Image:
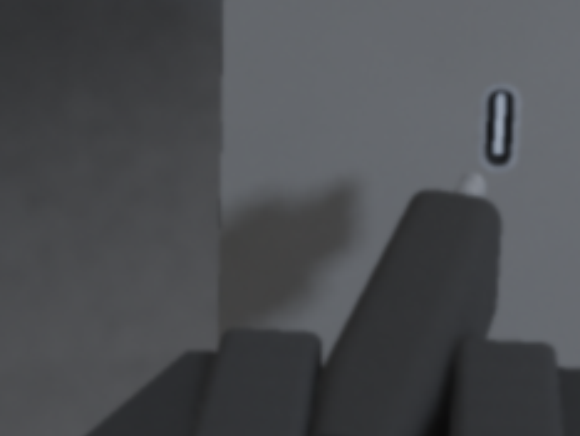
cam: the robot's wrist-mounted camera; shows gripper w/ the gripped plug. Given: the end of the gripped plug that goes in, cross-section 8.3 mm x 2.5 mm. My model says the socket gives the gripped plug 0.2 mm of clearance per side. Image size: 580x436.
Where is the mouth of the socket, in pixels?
[499, 128]
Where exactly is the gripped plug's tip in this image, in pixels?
[471, 213]
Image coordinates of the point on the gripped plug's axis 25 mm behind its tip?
[398, 384]
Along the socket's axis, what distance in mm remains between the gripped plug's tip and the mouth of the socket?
17.9 mm
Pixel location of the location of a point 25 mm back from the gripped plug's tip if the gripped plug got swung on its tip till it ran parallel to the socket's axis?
[466, 392]
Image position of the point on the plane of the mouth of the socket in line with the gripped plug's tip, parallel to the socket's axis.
[473, 124]
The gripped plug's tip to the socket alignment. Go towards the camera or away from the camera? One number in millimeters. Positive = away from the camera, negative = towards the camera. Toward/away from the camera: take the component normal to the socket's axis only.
0.4
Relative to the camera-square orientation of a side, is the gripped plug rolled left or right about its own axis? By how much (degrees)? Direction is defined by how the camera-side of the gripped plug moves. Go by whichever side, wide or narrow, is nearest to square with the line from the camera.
Left, 18°
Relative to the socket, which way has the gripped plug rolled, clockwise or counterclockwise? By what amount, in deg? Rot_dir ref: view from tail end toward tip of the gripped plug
0°
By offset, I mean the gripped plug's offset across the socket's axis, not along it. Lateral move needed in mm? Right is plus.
2.7 mm
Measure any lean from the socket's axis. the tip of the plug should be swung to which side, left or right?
left
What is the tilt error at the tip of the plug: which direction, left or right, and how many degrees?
Right, 11°
